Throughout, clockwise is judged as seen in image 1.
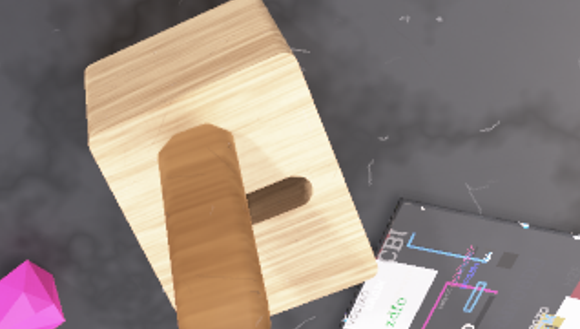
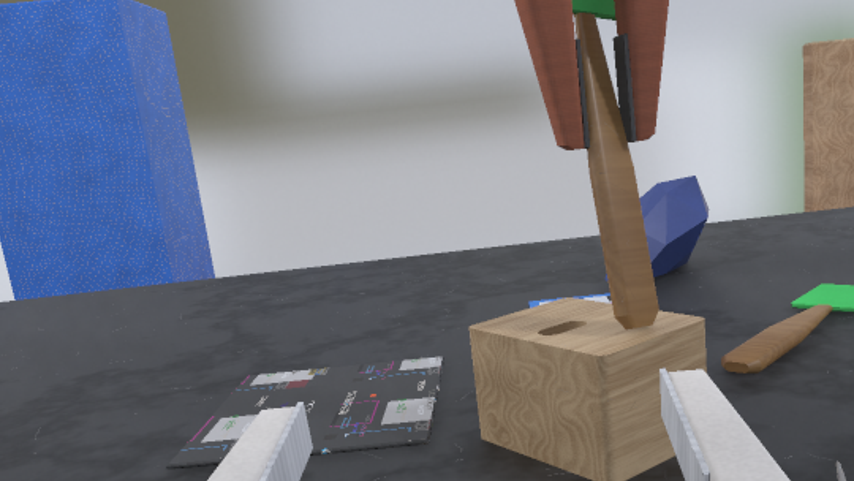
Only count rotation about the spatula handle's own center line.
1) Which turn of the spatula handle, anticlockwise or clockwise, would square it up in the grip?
Clockwise
